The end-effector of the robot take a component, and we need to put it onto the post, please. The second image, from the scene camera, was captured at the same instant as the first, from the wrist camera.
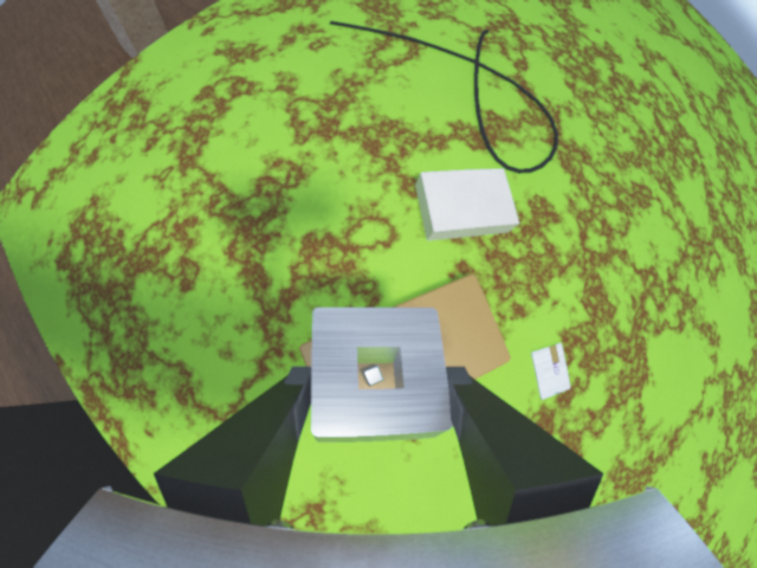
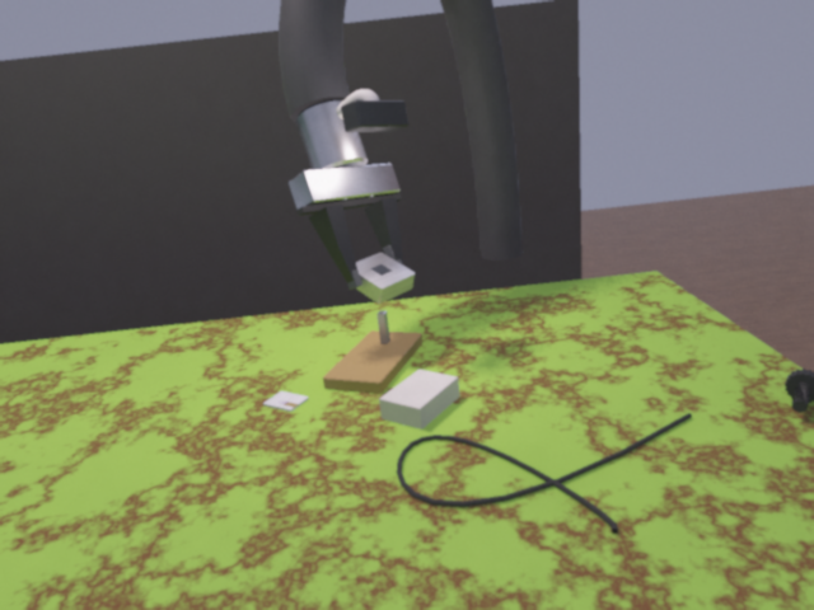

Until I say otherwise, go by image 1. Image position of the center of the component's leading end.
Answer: (374, 381)
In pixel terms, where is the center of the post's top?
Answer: (373, 376)
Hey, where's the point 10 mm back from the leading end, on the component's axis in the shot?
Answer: (377, 374)
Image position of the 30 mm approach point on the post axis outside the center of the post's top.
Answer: (380, 380)
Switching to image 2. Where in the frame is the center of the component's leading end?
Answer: (379, 284)
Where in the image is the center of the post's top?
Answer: (381, 311)
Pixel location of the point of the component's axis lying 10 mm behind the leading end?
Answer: (380, 276)
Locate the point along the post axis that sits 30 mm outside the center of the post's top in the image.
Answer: (378, 282)
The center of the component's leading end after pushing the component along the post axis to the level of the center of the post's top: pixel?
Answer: (382, 311)
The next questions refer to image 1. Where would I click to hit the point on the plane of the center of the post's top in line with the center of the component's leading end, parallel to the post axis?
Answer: (369, 378)
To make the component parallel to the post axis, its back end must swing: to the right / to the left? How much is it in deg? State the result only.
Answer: 1° left
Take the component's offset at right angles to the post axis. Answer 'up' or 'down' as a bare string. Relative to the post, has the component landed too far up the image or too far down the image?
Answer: down
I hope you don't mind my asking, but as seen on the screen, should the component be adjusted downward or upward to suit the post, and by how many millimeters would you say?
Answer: Upward, 0.9 mm
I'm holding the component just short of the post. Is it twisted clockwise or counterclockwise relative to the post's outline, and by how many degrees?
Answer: Clockwise, 22 degrees.
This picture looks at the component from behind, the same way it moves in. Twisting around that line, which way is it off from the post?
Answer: Clockwise.
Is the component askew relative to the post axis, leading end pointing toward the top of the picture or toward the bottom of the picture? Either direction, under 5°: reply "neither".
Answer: down
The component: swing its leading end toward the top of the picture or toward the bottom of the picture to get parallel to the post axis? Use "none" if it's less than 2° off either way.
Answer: up
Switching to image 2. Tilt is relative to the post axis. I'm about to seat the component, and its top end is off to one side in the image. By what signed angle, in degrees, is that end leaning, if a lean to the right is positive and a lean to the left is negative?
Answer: 13°
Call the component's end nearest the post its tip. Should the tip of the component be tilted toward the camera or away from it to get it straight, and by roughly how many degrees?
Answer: Toward the camera, 16°
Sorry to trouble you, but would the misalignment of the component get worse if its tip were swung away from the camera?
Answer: Yes
